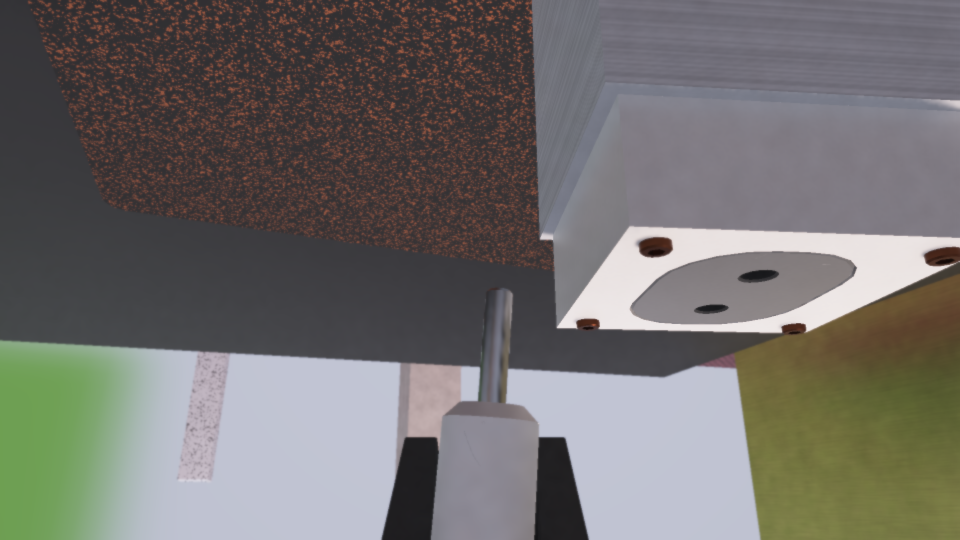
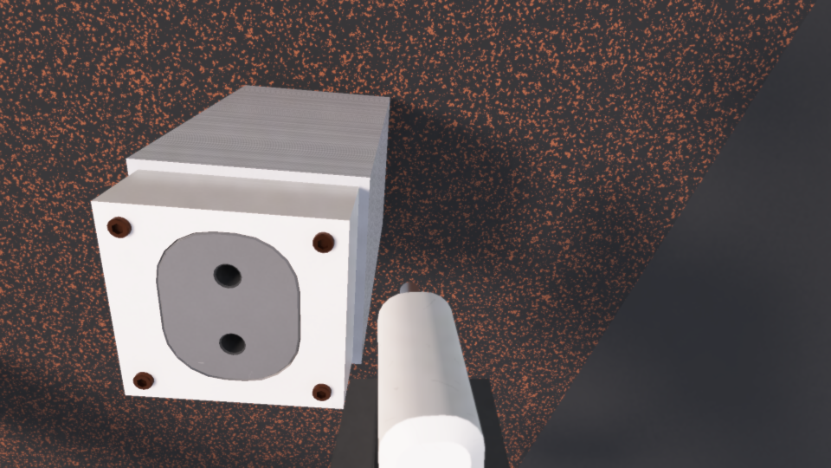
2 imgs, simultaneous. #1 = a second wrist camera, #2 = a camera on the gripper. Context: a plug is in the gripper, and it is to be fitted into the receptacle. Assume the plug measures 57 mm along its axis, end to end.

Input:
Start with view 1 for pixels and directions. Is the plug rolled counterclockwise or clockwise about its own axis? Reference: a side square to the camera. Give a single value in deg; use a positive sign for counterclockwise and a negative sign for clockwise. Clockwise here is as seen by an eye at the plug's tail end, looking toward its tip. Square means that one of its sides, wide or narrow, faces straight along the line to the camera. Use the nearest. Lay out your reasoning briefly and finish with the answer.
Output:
Across its tip, its midline runs from (486, 304) to (510, 305)
Square to the camera, that would run from (486, 304) to (510, 305)
So it's rolled about 0°
So: 0

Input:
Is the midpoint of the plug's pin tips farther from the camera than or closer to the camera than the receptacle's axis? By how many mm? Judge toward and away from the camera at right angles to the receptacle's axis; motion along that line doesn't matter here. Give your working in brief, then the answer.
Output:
View 1: tip at (498, 305), receptacle at (732, 294)
View 2: tip at (409, 325), receptacle at (230, 311)
Let g be the gap along the axis, d the offset away from view 1's camera, and s the offset to the right in view 1
s ≈ -41.0 mm
In view 1 it looks -2.6 mm out along the axis: 0.96 g + 0.29 d + 0.05 s = -2.6
In view 2 it looks -14.7 mm out along the axis: 0.61 g - 0.57 d + 0.56 s = -14.7
Solving: g = 2.9 mm, d = -11.4 mm
So: Closer, 11.4 mm

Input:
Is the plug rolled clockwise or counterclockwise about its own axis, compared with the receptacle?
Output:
Counterclockwise

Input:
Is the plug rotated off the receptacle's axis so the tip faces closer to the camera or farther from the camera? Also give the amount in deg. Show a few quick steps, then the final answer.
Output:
If it were straight, the plug would be seen about 73° from end-on
It's seen about 76° from end-on
Its tail end leans 76 - 73 = 3° farther from the camera, so its tip points closer to the camera
So: Closer, 3°
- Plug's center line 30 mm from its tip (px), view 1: (486, 484)
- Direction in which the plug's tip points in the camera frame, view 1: [0.07, -0.95, 0.31]
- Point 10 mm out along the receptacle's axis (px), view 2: (215, 336)
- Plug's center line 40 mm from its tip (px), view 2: (423, 453)
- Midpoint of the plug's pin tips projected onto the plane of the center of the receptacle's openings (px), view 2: (410, 319)
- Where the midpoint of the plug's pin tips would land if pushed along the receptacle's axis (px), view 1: (498, 290)
